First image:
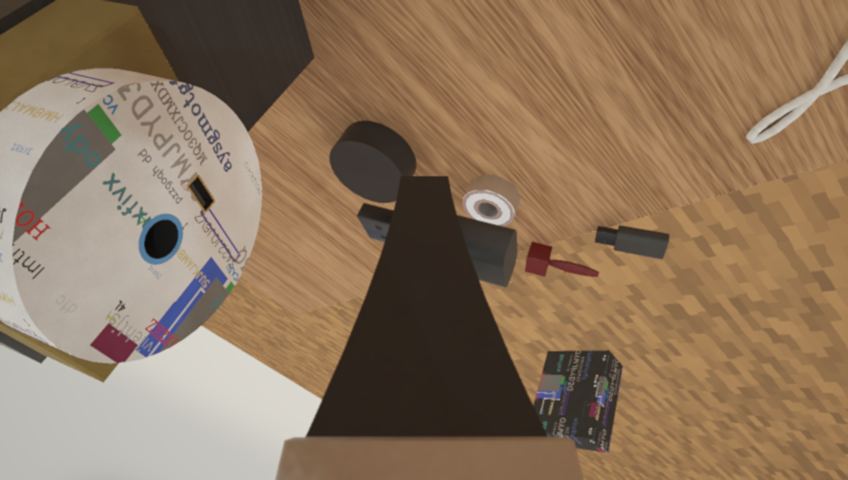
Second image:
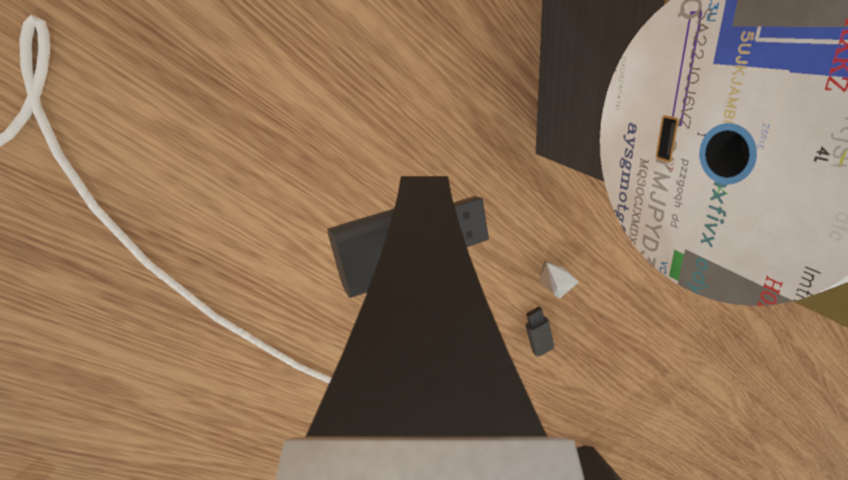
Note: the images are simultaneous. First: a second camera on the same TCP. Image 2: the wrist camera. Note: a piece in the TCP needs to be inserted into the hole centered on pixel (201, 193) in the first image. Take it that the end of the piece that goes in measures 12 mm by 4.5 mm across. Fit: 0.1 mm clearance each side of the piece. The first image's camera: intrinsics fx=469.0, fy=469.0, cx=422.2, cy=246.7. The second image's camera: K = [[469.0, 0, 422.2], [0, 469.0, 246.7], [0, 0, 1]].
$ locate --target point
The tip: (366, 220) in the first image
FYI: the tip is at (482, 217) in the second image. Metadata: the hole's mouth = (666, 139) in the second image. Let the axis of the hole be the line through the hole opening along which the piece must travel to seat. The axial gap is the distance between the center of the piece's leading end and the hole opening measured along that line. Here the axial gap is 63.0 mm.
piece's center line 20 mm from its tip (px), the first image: (433, 238)
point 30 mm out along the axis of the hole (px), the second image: (585, 155)
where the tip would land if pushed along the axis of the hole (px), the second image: (661, 176)
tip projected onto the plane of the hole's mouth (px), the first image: (184, 169)
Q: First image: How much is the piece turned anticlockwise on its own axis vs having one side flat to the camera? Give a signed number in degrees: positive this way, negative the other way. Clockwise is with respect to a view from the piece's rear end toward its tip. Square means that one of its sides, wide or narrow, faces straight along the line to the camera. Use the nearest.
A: -25
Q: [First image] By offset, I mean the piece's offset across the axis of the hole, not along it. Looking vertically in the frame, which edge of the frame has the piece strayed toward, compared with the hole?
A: The top edge
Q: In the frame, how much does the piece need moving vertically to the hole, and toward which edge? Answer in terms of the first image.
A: 6.0 mm, toward the bottom edge
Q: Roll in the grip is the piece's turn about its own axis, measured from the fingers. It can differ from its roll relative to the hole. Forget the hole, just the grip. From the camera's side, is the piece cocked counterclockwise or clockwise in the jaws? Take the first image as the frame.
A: counterclockwise
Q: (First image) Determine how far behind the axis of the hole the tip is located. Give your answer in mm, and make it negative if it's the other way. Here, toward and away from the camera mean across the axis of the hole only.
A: -10.0
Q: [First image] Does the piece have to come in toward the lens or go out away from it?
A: out
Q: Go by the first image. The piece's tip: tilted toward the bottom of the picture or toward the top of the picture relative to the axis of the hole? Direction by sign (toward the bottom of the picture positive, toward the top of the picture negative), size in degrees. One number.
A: 0
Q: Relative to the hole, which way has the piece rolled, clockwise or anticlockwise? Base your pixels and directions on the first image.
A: anticlockwise
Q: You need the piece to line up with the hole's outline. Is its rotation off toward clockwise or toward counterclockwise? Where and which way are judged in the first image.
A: It's off toward counterclockwise.
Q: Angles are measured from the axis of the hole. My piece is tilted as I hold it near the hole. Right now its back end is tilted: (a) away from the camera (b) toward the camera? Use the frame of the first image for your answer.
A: b
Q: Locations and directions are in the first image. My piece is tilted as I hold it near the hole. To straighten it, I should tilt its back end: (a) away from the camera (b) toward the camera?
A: a
